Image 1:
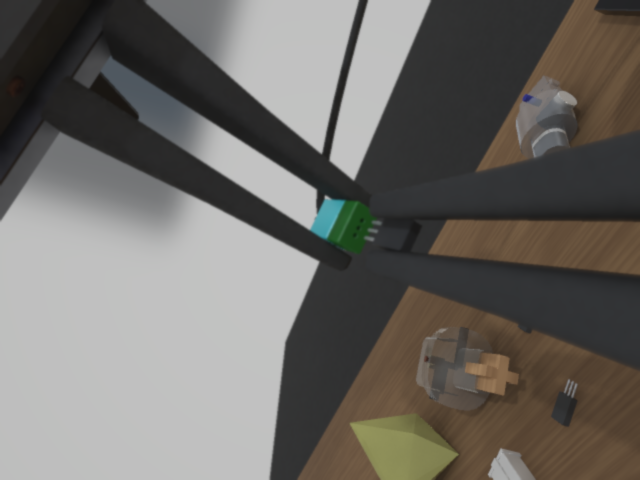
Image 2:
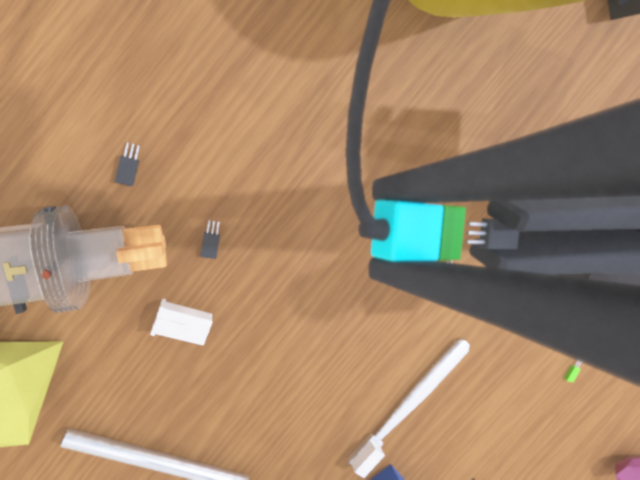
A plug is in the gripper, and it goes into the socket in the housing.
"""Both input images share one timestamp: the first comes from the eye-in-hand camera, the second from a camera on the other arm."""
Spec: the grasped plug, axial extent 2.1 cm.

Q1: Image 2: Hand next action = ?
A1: It's lined up and straight, so guide it straight in.
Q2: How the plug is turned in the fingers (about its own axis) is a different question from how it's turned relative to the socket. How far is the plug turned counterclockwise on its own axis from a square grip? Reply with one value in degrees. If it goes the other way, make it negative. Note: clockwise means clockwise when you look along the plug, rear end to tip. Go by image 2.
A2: -23
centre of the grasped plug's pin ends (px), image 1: [369, 230]
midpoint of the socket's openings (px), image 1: [358, 228]
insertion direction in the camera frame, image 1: [-0.41, -0.12, 0.90]
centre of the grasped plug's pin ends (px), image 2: [467, 232]
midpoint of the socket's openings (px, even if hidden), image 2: [451, 232]
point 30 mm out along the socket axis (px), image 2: [519, 234]
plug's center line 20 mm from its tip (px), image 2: [512, 234]
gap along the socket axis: 6.6 mm
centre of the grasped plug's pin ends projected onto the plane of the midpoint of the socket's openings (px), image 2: [451, 232]
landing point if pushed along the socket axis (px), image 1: [358, 228]
